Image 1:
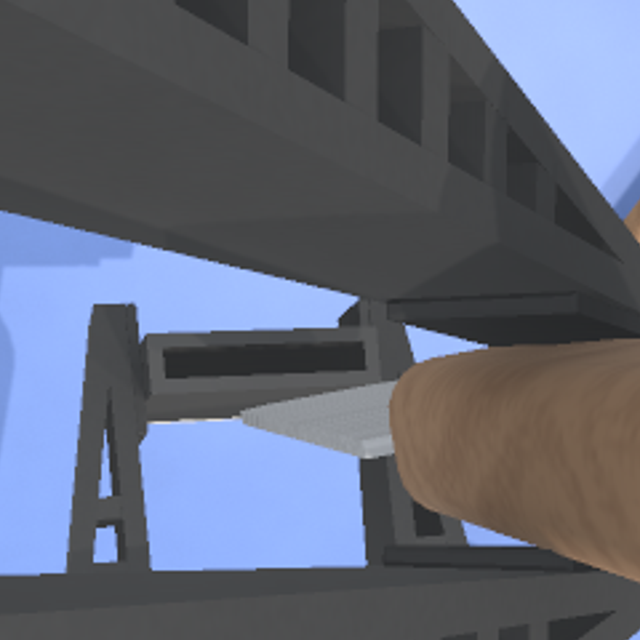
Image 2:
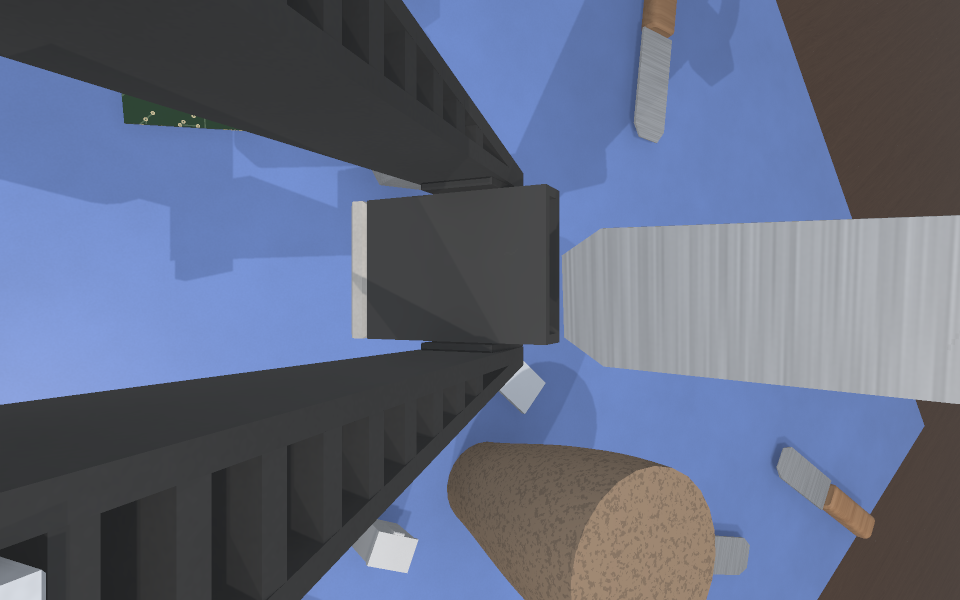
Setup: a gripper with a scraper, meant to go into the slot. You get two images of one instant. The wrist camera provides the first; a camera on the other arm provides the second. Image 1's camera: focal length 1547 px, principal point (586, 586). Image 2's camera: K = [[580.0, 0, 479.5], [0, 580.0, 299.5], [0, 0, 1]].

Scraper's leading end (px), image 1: (321, 397)
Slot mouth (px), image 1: (266, 359)
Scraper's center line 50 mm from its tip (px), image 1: (429, 414)
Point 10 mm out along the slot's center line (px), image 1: (278, 349)
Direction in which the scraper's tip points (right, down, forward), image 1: [-0.39, -0.15, 0.91]
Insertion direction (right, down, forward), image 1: [-0.35, -0.01, 0.94]
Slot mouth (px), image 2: (552, 265)
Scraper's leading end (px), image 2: (563, 296)
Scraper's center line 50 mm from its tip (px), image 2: (888, 307)
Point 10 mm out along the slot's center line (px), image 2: (602, 264)
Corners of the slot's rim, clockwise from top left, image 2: (549, 195), (556, 198), (556, 333), (549, 334)
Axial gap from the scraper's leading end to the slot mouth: 0.4 cm
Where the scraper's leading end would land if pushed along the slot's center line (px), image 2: (542, 296)
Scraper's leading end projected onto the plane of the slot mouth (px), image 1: (315, 400)
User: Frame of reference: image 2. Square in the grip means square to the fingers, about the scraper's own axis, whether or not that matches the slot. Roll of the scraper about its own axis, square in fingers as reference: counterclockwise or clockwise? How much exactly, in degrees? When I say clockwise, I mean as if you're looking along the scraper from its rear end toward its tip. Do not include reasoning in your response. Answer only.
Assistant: Counterclockwise, 13 degrees
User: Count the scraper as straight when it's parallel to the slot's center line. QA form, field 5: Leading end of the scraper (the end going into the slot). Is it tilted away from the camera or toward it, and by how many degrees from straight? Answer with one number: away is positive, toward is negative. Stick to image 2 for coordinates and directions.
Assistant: 8°
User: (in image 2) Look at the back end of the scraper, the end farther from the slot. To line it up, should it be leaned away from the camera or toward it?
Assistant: Away
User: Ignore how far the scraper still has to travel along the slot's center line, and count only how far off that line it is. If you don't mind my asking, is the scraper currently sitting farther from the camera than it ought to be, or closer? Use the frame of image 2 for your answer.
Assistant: closer
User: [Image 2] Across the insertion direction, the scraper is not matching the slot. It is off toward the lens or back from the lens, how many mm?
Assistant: Toward the lens, 6 mm.
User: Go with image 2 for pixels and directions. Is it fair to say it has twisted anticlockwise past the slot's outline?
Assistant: Yes
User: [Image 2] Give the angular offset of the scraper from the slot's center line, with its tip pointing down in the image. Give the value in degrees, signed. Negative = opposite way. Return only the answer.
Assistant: -2
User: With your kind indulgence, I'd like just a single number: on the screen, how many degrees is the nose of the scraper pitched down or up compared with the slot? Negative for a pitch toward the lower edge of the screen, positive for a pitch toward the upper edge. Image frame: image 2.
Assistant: +2°
